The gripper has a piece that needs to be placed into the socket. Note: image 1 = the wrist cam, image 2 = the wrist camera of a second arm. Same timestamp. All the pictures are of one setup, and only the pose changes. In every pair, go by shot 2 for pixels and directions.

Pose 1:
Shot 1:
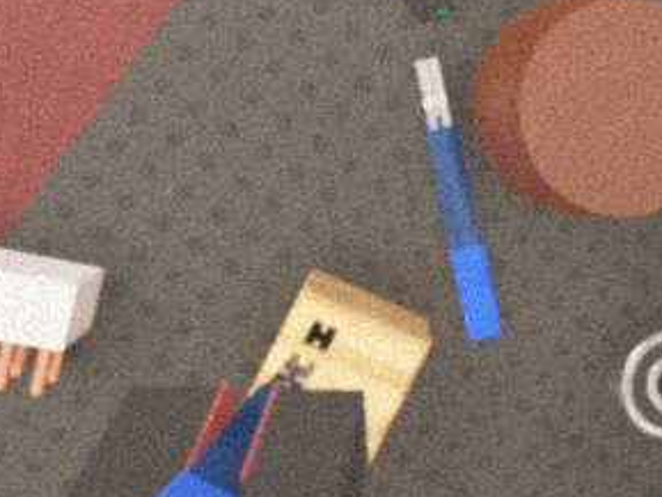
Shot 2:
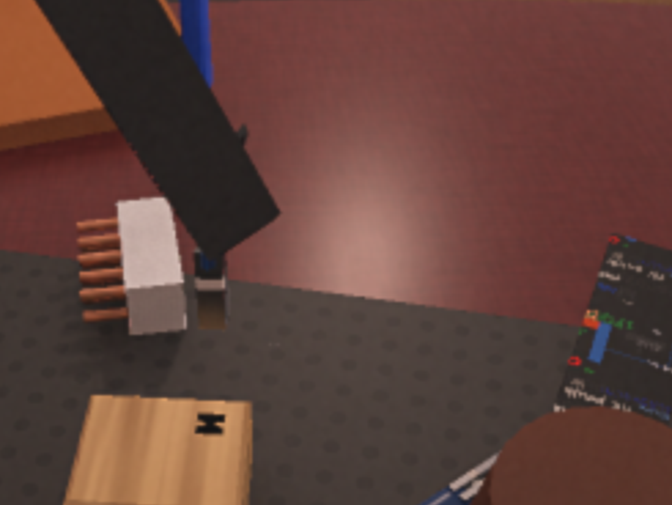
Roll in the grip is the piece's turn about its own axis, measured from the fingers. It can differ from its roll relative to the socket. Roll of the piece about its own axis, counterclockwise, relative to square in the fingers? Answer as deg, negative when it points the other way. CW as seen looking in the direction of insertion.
-28
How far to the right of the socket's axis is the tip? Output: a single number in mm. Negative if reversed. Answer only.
2.0
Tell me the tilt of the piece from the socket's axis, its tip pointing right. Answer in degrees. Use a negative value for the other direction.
1
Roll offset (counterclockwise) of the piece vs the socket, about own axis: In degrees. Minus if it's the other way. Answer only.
-3
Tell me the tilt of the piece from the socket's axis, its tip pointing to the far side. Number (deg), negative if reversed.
-8
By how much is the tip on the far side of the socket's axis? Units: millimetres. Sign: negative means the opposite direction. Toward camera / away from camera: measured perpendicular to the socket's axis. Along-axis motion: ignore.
2.4
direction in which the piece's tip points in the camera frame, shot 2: [0.06, 0.84, 0.54]

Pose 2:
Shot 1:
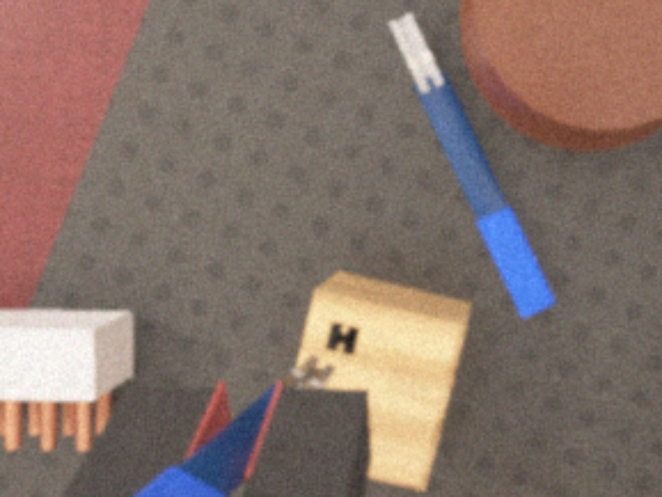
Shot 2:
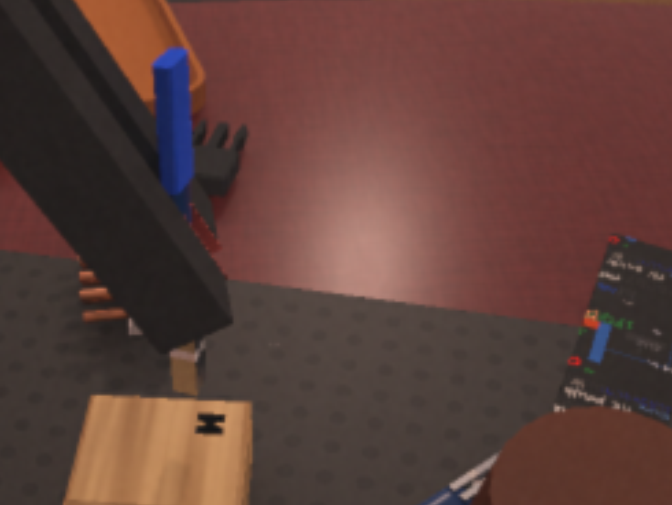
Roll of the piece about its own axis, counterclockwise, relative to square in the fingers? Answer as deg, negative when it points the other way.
-27
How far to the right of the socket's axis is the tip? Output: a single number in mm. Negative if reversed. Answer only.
-4.0
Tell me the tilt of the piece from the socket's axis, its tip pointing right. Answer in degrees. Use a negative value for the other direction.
-1
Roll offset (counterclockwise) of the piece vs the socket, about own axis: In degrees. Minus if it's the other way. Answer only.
-15
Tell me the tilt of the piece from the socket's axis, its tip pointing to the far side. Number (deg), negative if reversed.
-3
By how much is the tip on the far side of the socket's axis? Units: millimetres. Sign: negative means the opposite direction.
2.0
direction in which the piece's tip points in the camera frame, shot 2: [0.04, 0.80, 0.60]

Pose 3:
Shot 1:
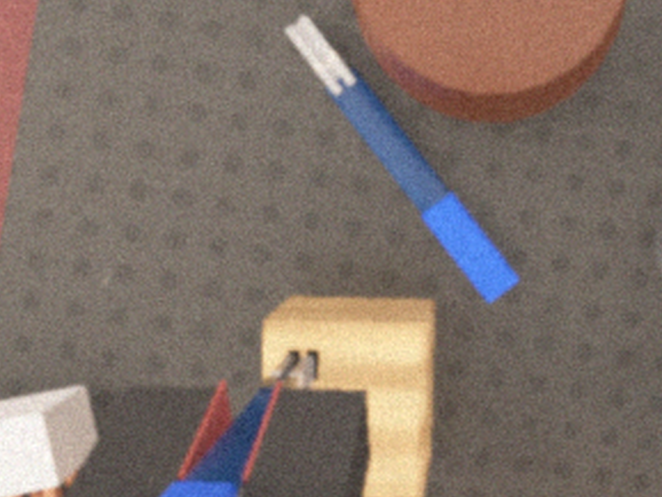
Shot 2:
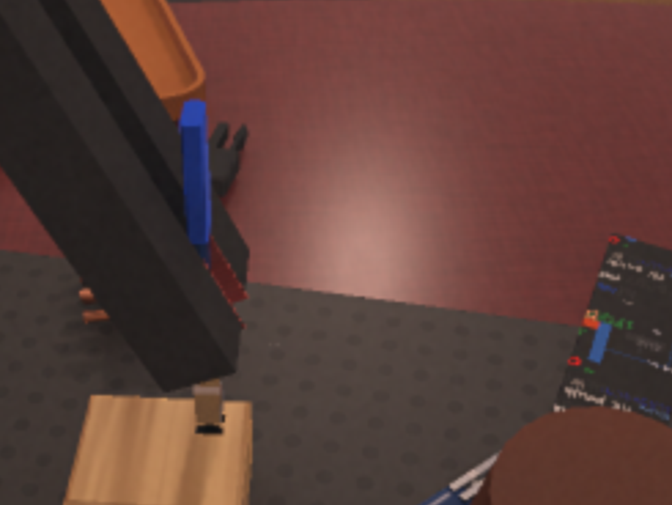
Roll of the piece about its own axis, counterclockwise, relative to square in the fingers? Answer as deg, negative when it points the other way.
0
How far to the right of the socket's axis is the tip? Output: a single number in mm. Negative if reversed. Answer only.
0.0
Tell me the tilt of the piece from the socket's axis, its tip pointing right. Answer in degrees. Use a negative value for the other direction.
0
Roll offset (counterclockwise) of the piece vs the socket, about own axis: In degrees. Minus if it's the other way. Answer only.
0
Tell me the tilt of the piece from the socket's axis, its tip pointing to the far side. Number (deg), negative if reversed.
0
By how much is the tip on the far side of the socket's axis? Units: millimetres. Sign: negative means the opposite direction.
0.0
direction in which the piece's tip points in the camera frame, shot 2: [0.05, 0.76, 0.65]

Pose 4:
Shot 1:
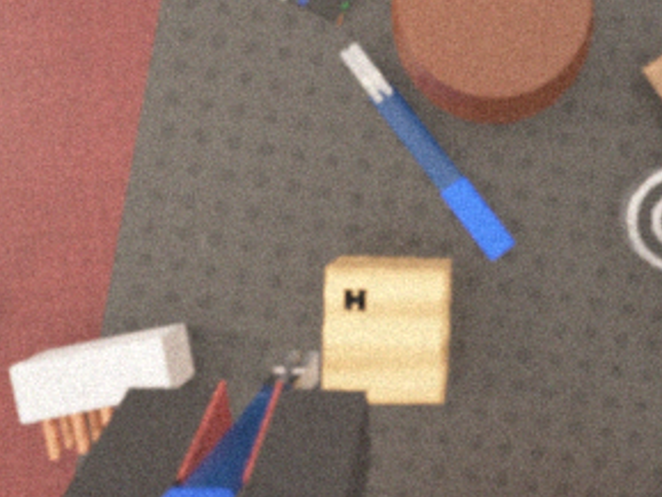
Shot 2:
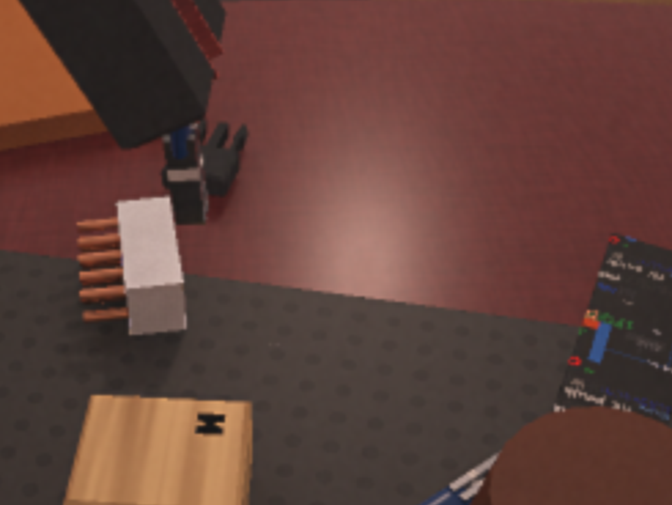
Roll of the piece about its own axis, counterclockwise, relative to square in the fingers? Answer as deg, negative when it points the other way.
0
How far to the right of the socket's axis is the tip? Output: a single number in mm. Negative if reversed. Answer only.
-1.2
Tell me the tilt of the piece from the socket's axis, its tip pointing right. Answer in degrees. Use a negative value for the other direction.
4
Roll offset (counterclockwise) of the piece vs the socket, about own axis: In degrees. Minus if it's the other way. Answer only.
0
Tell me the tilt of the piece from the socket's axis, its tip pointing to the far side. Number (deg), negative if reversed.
-2
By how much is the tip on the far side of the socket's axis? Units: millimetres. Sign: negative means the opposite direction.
0.2
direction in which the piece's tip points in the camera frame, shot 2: [0.12, 0.77, 0.62]

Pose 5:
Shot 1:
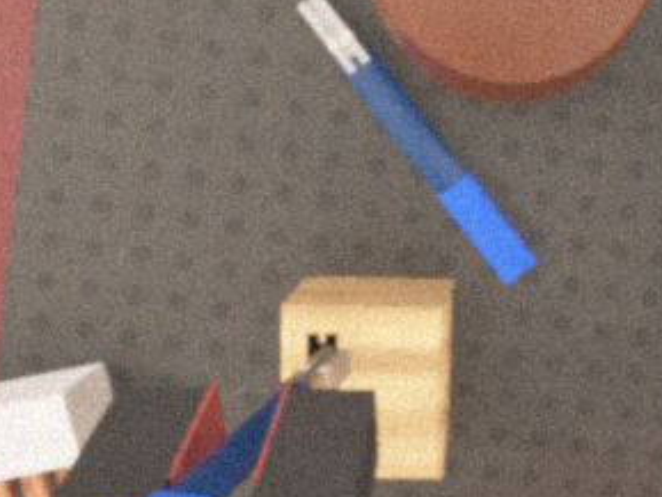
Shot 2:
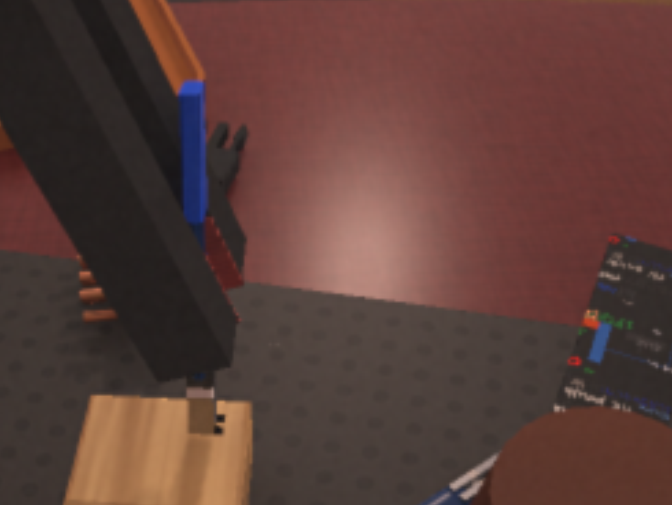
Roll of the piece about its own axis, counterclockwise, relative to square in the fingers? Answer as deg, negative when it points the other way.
0
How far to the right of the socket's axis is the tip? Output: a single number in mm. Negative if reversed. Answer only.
-1.7
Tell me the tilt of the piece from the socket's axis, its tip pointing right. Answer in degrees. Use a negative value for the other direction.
-1
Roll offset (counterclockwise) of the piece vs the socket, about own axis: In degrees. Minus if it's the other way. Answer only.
0
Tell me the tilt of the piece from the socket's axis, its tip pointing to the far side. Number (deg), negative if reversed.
-12
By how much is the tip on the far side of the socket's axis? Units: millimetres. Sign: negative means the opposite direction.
-3.5
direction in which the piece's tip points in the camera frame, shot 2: [0.03, 0.87, 0.49]

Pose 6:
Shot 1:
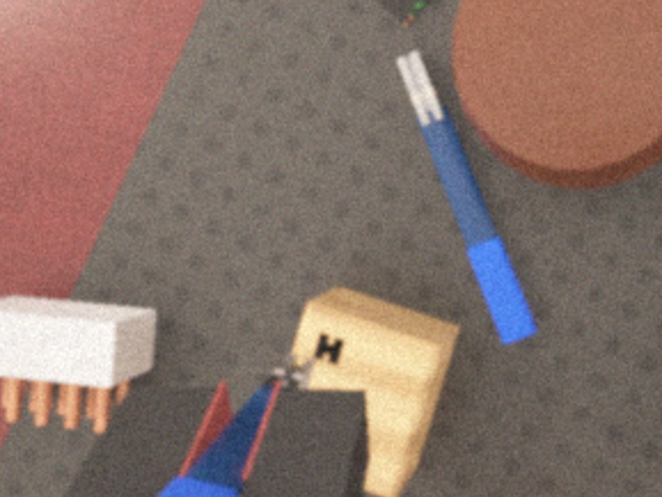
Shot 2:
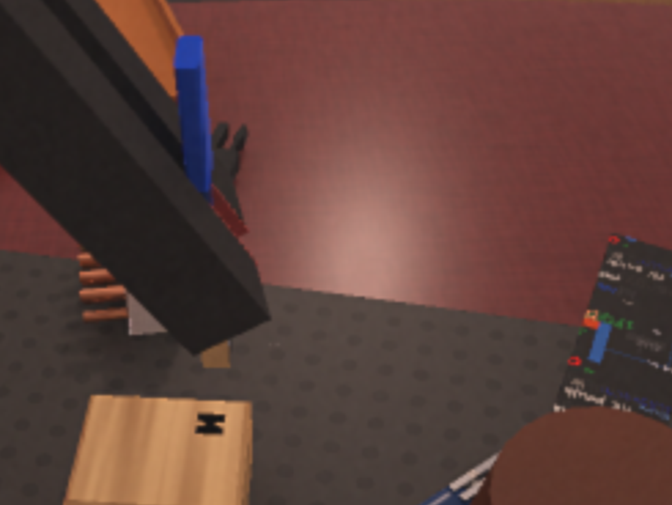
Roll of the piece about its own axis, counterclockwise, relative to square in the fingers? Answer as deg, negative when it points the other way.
-14
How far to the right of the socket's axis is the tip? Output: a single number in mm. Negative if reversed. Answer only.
2.2
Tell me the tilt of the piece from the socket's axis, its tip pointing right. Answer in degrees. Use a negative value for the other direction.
2
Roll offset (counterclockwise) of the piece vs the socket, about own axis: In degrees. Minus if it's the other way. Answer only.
1
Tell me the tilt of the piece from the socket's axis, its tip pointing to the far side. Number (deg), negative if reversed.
9
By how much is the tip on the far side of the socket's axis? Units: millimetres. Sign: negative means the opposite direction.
-2.3
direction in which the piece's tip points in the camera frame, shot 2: [0.08, 0.64, 0.76]
